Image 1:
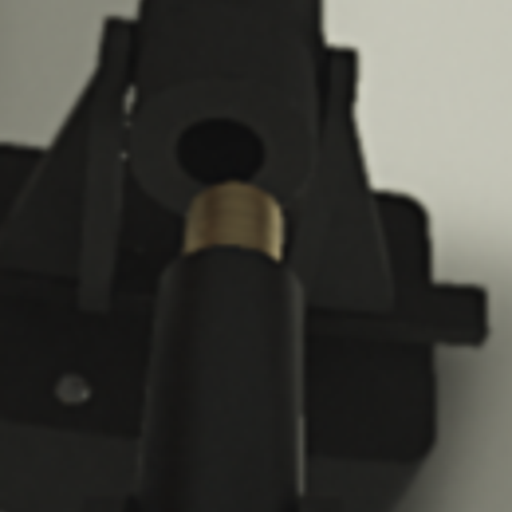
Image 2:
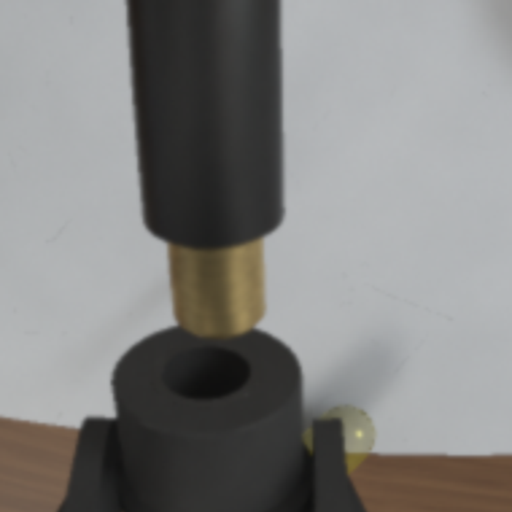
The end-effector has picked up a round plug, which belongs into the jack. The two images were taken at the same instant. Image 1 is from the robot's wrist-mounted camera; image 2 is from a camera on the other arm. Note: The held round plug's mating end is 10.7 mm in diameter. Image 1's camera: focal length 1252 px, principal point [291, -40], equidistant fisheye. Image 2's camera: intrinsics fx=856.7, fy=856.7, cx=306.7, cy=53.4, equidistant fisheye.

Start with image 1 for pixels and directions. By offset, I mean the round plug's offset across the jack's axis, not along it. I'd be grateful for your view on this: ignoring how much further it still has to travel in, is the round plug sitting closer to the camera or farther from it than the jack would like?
farther
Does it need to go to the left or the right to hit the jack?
left
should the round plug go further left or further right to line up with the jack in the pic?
further left
